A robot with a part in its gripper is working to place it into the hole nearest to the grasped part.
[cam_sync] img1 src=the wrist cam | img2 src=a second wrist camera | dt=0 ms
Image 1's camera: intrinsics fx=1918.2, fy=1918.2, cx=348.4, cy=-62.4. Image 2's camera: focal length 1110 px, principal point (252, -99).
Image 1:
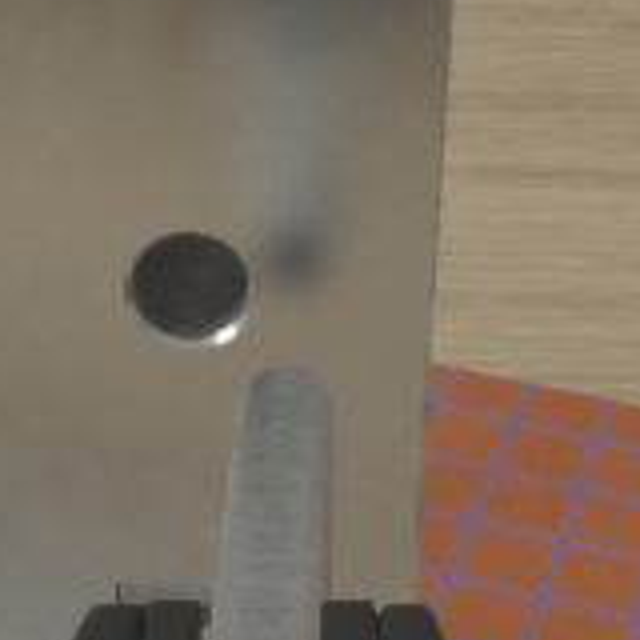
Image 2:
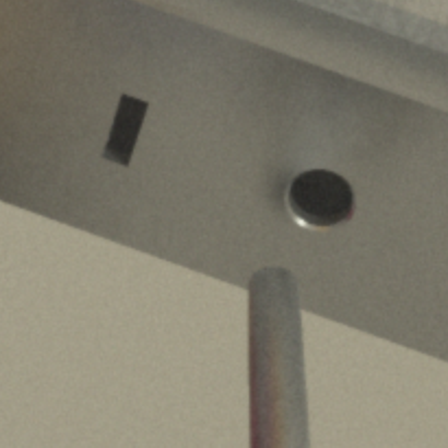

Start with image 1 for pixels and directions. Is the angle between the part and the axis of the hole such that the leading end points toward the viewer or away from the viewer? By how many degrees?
8.3° away
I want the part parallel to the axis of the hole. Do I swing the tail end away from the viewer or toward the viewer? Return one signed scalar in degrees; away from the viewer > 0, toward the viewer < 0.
8.3
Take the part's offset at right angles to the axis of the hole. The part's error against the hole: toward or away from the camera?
Away
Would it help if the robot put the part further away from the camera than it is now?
No
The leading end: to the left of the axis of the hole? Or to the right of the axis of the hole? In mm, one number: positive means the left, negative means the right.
-6.9
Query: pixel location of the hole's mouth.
(189, 291)
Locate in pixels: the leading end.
(286, 406)
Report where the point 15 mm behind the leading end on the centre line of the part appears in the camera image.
(278, 525)
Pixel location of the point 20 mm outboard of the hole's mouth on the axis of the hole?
(161, 471)
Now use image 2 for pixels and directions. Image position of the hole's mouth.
(320, 200)
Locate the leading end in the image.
(273, 283)
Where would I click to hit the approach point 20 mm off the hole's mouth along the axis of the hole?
(306, 311)
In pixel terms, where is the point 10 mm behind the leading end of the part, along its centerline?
(275, 348)
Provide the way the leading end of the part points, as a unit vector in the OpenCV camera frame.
[-0.01, -0.36, 0.93]
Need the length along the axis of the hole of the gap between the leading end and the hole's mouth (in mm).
8.9
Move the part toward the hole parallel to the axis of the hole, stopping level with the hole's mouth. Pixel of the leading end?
(281, 236)
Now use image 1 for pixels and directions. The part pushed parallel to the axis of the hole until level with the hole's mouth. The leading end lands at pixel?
(290, 331)
